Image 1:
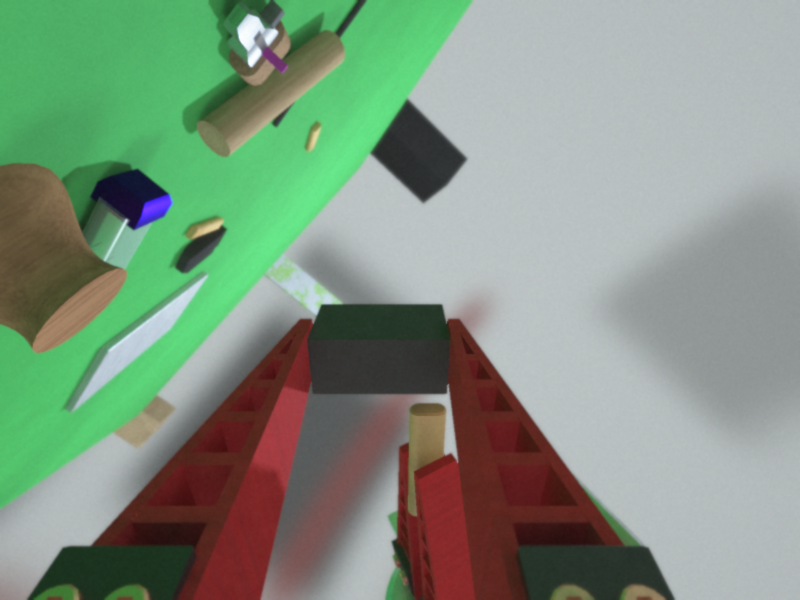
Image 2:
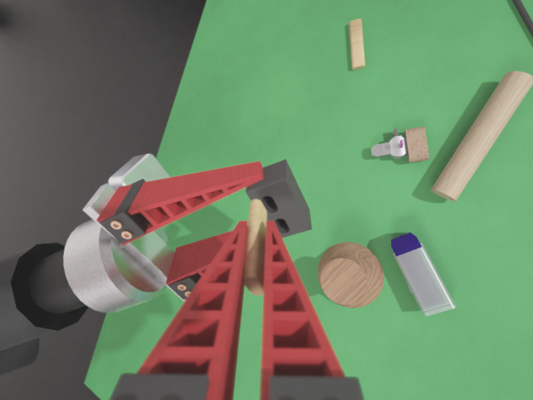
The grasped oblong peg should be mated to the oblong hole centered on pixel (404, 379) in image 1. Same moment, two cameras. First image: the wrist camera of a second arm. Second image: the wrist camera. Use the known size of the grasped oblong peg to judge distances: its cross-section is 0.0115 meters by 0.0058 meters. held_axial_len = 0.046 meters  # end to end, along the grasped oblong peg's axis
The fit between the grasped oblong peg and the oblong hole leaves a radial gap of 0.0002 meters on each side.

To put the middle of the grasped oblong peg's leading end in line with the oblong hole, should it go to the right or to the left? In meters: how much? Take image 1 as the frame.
0.0073 m left

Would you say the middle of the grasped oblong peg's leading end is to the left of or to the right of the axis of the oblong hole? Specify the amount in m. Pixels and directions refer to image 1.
0.0073 m right

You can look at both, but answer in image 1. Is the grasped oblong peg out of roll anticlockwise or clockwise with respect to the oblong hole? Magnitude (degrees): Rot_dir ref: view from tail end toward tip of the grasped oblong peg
1 degree clockwise

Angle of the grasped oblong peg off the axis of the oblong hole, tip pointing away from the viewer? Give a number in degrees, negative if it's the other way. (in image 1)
-2

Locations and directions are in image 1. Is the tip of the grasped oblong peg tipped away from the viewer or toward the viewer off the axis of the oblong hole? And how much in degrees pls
2 degrees toward

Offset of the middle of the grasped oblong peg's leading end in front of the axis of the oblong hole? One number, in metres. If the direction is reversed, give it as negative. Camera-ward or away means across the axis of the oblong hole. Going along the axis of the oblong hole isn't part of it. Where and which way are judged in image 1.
0.0021

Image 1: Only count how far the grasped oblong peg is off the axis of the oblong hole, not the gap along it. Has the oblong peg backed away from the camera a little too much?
No

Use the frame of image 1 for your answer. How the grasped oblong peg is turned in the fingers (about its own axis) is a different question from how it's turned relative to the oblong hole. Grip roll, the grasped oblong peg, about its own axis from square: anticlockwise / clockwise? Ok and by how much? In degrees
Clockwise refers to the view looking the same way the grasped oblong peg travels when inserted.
23 degrees anticlockwise
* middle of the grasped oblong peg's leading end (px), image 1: (428,407)
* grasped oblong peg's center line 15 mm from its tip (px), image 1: (426,444)
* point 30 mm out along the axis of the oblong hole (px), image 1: (404,454)
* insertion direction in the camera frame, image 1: [0.00, -0.91, -0.41]
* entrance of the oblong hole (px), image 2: (269,204)
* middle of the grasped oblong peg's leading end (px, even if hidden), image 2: (258,207)
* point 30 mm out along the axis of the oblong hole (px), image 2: (267,247)
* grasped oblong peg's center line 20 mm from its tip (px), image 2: (256,236)
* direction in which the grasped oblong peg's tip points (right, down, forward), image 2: [0.02, -0.61, 0.79]
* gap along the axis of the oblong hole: 0.0089 m
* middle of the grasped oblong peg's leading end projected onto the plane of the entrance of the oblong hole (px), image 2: (259,196)
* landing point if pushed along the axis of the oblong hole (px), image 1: (428,384)
